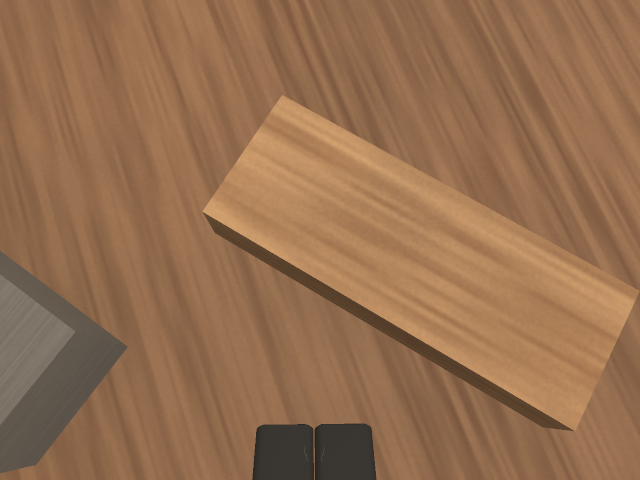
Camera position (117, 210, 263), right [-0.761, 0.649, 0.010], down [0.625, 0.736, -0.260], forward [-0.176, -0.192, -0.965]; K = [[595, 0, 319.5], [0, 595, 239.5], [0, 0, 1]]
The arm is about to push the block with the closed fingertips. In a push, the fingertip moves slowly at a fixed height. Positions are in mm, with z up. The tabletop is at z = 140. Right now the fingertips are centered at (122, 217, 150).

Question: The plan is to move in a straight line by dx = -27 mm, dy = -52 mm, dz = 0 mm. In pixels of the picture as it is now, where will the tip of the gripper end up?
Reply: (248, 155)

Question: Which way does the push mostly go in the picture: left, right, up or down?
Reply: up

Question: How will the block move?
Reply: It slides, and turns clockwise by about 25° (seen from above).

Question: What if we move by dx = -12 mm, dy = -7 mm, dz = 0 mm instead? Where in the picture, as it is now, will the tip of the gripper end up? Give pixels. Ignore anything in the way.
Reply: (337, 375)

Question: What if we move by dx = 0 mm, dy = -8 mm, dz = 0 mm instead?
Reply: (284, 411)
